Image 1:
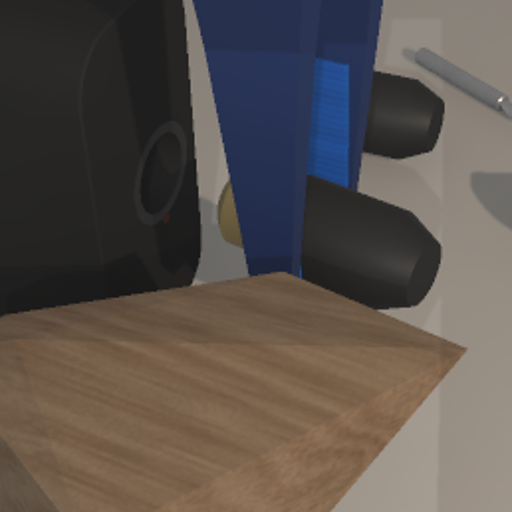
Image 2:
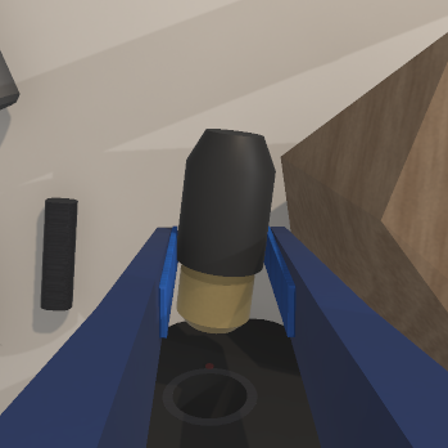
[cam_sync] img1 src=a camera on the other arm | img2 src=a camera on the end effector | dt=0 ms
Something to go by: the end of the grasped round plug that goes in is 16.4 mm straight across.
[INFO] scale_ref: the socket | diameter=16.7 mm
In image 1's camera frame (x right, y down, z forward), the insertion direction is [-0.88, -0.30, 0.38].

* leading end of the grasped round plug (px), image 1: (233, 199)
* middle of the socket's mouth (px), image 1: (161, 173)
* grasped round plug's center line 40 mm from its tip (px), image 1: (414, 270)
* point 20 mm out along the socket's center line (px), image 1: (250, 198)
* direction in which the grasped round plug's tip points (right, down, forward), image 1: [-0.81, -0.39, 0.45]
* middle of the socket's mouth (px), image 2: (209, 394)
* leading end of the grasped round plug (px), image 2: (211, 320)
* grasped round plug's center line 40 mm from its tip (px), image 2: (233, 142)
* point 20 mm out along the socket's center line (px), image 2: (208, 308)
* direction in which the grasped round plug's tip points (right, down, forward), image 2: [-0.12, 0.99, 0.09]
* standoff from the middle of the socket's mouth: 16.6 mm
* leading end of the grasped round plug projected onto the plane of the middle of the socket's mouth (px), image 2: (212, 392)
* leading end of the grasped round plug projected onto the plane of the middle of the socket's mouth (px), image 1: (159, 178)
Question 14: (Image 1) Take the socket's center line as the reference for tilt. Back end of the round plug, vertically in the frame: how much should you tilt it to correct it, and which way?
5°, up
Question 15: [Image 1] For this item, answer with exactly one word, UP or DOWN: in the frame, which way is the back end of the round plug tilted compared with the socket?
DOWN
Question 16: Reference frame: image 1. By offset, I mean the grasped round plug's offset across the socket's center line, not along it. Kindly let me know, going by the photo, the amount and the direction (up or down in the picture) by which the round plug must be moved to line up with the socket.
Up, 1.1 mm
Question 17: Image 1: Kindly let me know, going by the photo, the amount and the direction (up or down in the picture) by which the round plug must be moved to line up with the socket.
Up, 1.1 mm
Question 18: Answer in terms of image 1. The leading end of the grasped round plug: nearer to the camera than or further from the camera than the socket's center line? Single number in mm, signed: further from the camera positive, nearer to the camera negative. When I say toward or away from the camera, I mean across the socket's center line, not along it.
0.1
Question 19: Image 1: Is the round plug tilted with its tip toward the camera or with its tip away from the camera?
It's tilted 6° with its tip away from the camera.
